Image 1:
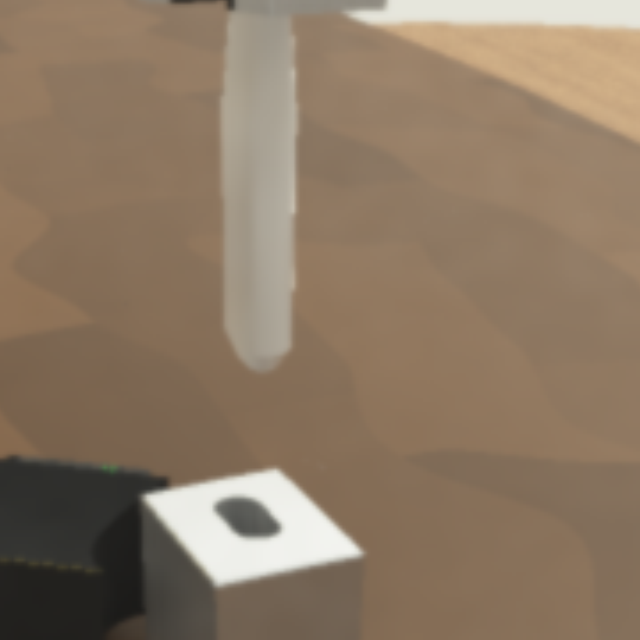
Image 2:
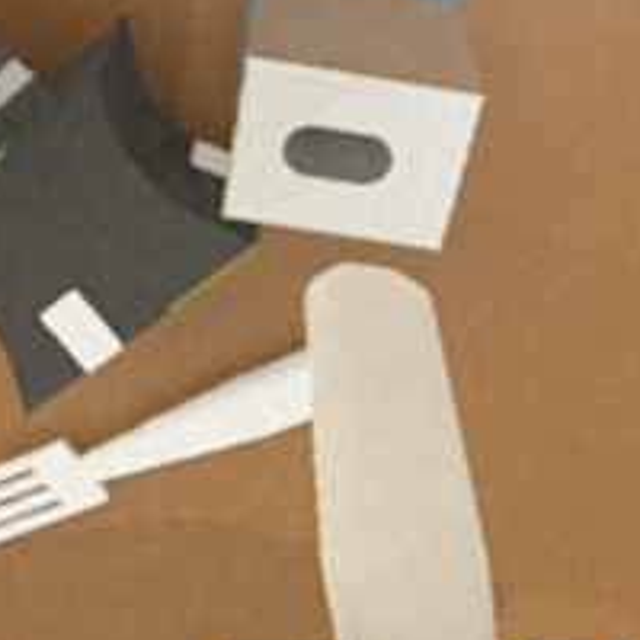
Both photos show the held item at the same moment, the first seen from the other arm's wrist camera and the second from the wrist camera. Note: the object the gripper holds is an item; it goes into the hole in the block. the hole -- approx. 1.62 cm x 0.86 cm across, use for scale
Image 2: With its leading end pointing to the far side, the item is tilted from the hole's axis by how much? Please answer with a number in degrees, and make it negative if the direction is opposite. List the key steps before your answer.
Leading end at (365, 281)
30 mm back along its center line: (391, 466)
If it were straight, that would be at (373, 456)
The difference has a component of 10.7 px to the far side
At about 7.41 px/mm, that's 10.7 / 7.41 = 1.4 mm
Its tail end leans asin(1.4 / 30) = 3° that way, so its leading end points to the near side
=> -3
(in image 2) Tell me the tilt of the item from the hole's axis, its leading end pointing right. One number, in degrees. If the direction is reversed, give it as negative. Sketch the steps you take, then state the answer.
Leading end at (365, 281)
30 mm back along its center line: (391, 466)
If it were straight, that would be at (373, 456)
The difference has a component of 18.0 px right
At about 10.16 px/mm, that's 18.0 / 10.16 = 1.8 mm
Its tail end leans asin(1.8 / 30) = 3° that way, so its leading end points left
=> -3
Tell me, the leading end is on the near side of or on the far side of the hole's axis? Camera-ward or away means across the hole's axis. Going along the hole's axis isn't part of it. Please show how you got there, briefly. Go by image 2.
Image 2: leading end at (365, 281), hole at (337, 155)
Image 1: leading end at (256, 358), hole at (247, 517)
Let g be the gap along the axis, d the offset away from image 2's camera, and s the offset to the right in image 2
s ≈ 3.2 mm
In image 2 it looks 15.2 mm out along the axis: 0.48 g + 0.88 d - 0.02 s = 15.2
In image 1 it looks 25.2 mm out along the axis: 0.88 g - 0.28 d - 0.38 s = 25.2
Solving: g = 30.3 mm, d = 0.8 mm
=> Far side
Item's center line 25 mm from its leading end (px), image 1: (258, 212)
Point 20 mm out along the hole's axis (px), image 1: (248, 409)
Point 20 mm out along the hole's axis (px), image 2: (338, 230)
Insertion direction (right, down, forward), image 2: [0.04, -0.53, 0.84]
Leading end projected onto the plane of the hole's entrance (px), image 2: (360, 160)
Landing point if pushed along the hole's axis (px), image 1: (254, 525)
